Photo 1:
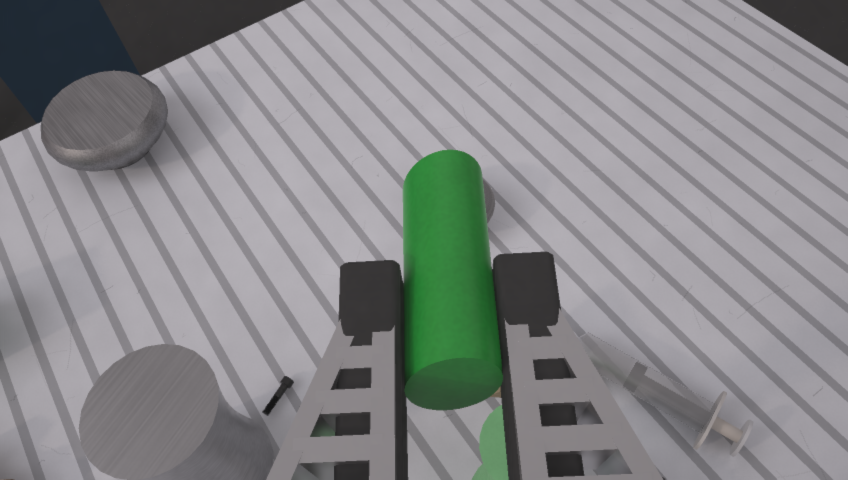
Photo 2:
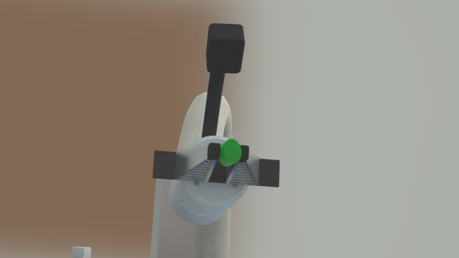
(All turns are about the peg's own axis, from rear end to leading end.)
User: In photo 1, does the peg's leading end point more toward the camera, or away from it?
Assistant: Away
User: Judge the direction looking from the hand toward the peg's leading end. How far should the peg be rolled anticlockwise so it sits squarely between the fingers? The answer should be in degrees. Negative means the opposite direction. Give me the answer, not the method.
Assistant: 17.0
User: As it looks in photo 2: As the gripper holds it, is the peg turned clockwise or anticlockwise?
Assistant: Anticlockwise
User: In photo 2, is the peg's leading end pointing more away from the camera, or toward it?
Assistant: Toward
